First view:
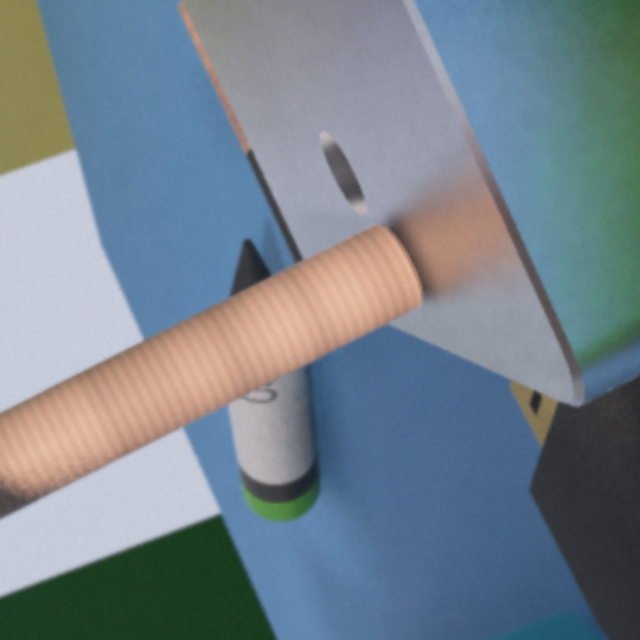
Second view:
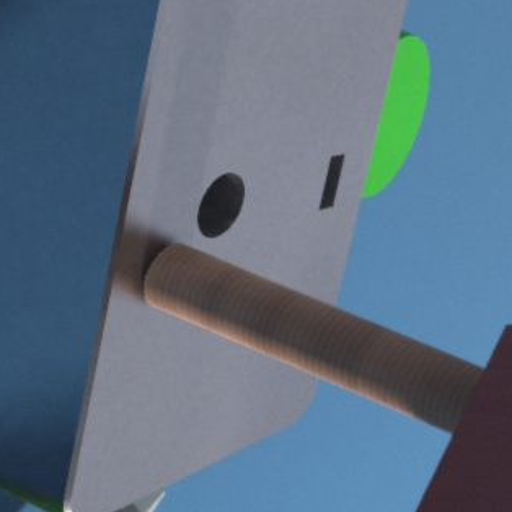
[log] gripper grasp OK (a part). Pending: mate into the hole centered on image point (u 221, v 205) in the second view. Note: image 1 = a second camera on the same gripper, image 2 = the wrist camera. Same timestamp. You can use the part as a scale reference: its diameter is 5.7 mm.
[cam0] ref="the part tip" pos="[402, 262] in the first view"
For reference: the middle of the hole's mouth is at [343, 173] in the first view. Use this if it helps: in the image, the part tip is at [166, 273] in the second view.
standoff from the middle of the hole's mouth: 0.1 mm
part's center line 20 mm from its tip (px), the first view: [108, 411]
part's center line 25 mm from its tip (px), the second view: [422, 381]
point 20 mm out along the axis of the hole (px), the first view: [60, 314]

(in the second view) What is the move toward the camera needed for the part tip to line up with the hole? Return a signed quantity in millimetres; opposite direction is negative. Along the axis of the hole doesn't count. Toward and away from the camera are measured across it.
-3.2

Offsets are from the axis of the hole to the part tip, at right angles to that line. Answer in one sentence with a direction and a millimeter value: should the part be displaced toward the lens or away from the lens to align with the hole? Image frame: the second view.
It should be displaced 3.2 mm away from the lens.
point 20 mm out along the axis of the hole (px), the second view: [418, 284]
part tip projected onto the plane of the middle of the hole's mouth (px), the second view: [164, 273]
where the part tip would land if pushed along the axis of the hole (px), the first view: [404, 261]

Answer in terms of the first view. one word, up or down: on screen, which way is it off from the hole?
down
